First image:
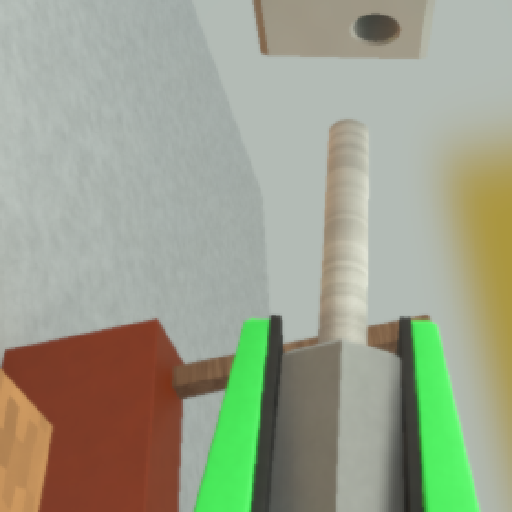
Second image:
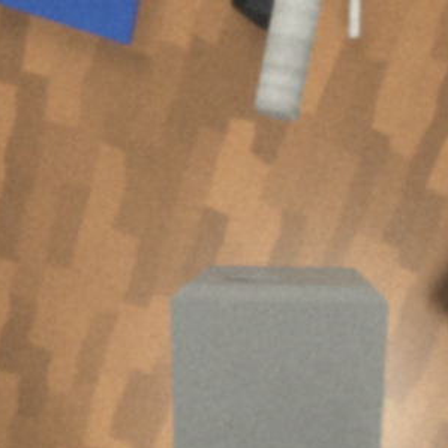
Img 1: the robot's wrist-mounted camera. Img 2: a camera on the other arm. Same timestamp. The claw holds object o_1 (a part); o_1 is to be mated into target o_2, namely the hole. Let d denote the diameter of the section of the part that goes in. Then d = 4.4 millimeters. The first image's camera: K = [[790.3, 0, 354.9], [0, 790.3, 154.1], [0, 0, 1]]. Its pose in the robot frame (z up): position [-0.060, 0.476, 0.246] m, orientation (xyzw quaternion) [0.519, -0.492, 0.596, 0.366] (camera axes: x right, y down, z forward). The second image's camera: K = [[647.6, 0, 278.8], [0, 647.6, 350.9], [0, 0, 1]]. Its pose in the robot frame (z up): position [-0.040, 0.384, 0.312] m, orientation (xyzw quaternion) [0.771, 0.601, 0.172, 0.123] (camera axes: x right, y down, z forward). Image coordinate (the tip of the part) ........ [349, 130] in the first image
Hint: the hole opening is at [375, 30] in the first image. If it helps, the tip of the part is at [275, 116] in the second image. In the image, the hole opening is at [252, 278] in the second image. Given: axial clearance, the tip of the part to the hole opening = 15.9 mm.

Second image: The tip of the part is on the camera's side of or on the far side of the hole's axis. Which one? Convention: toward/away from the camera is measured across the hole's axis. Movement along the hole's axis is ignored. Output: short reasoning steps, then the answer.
The second image: tip at [275, 116], hole at [252, 278]
The first image: tip at [349, 130], hole at [375, 30]
Let g be the gap along the axis, d the offset away from the second image's camera, and s the offset to the right in the second image
s ≈ 2.1 mm
In the second image it looks 16.1 mm out along the axis: 0.99 g + 0.11 d = 16.1
In the first image it looks -3.0 mm across the axis (right is positive): -1.0 d = -3.0
Solving: g = 15.9 mm, d = 3.0 mm
Final answer: Far side
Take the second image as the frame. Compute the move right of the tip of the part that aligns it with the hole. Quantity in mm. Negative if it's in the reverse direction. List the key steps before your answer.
Tip at [275, 116], hole at [252, 278]
Gap along the axis ≈ 15.9 mm
Pushed straight in, it lands at [273, 275]
Its miss has a component of 20.6 px right
Scale that way ≈ 9.72 px/mm
Offset = 20.6 / 9.72 = 2.1 mm
Final answer: -2.1
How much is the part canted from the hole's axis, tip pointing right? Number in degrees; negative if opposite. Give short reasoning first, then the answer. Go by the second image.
Tip at [275, 116]
10 mm back along its center line: [296, 9]
If it were straight, that would be at [277, 6]
The difference has a component of 19.5 px right
At about 10.37 px/mm, that's 19.5 / 10.37 = 1.9 mm
Its back end leans asin(1.9 / 10) = 11° that way, so its tip points left
Final answer: -11
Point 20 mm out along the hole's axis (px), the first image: [375, 171]
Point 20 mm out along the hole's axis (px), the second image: [254, 64]
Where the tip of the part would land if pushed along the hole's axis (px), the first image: [351, 19]
